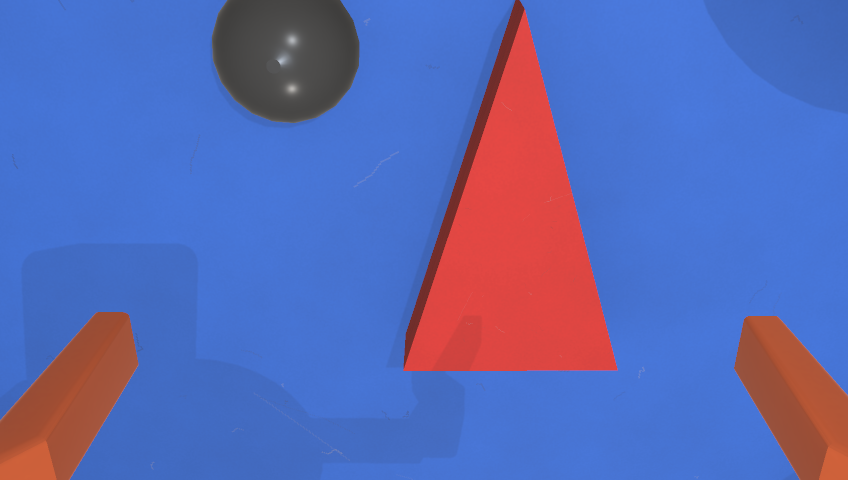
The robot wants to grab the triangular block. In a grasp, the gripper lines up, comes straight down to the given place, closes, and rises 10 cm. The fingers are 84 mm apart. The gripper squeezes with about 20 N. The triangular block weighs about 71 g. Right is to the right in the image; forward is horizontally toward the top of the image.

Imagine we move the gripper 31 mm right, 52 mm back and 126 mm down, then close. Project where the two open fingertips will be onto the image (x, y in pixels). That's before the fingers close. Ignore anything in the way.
(400, 261) and (671, 262)

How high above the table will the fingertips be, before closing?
8 mm

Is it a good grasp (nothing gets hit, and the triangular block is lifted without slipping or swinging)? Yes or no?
Yes

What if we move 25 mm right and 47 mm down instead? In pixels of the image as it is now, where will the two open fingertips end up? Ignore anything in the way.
(344, 208) and (783, 209)

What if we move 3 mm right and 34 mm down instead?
(216, 236) and (688, 238)
